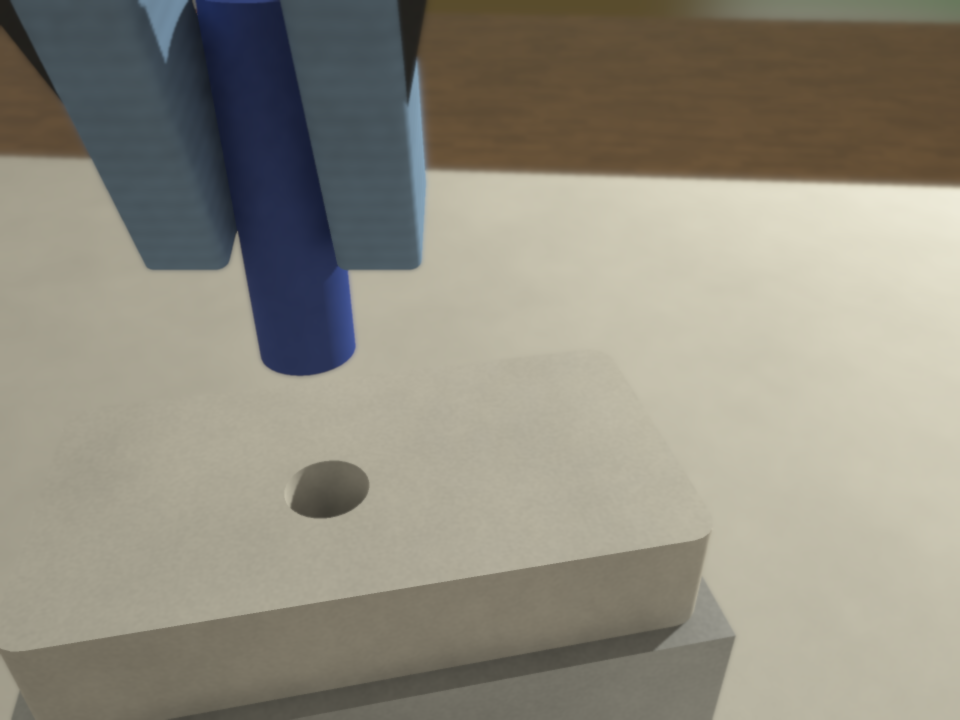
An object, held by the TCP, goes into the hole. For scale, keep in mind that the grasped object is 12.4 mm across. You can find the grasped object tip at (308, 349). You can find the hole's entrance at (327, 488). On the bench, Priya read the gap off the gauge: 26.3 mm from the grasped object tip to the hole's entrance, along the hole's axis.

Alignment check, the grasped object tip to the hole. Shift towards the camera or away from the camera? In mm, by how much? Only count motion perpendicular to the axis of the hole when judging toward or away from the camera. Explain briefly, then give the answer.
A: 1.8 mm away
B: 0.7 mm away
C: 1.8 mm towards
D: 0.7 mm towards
Tip at (308, 349), hole at (327, 488)
Gap along the axis ≈ 26.3 mm
Pushed straight in, it lands at (329, 496)
Its miss has a component of 8.1 px towards the camera
Scale that way ≈ 4.49 px/mm
Offset = 8.1 / 4.49 = 1.8 mm
=> A

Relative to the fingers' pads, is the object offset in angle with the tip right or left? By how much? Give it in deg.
0 deg

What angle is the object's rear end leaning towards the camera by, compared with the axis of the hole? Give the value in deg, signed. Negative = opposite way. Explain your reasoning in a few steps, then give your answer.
If it were straight, the object would be seen about 58° from end-on
It's seen about 58° from end-on
Its rear end leans 58 - 58 = 0°
=> 0
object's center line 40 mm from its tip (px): (262, 27)
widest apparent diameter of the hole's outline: 86 px
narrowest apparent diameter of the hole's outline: 56 px
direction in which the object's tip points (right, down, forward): [0.00, 0.83, 0.56]
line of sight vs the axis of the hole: 48 deg
